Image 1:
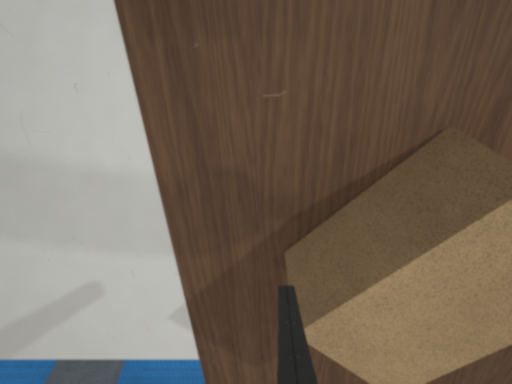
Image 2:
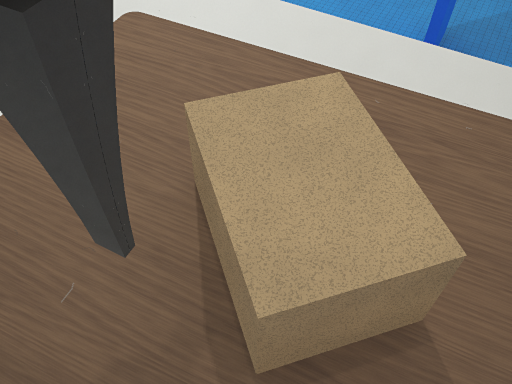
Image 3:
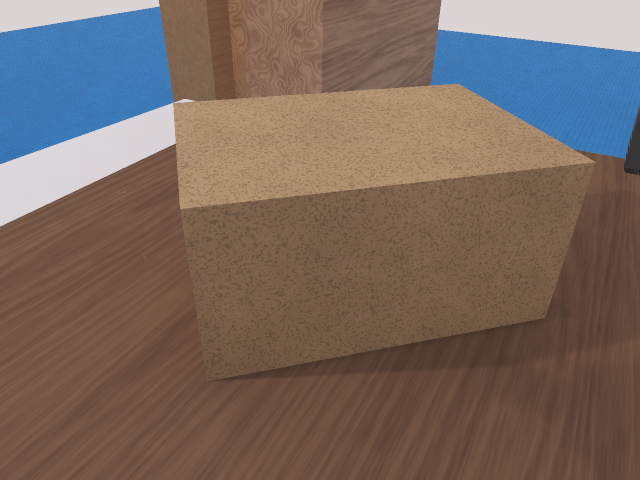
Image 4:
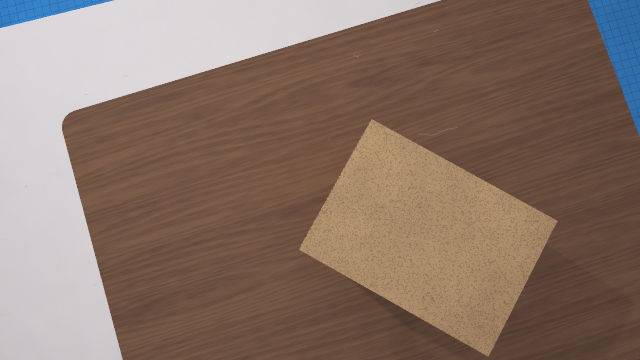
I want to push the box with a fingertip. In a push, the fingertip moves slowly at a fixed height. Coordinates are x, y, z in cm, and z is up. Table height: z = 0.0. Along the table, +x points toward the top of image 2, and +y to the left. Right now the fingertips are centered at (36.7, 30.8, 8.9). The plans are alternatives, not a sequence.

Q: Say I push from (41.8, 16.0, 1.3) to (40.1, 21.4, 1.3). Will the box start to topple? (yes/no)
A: no

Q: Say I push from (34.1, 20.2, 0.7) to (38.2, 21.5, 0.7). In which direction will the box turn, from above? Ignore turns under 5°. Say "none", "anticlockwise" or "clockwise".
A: none

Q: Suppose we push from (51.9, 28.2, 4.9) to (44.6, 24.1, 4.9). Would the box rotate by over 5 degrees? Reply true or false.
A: false

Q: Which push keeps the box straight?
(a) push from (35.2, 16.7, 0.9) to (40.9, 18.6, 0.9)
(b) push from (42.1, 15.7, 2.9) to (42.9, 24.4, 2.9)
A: (b)

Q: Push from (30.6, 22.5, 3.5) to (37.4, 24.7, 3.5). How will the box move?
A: It slides, and turns clockwise by about 10° (seen from above).

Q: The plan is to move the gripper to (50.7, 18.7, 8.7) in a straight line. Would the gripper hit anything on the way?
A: No.
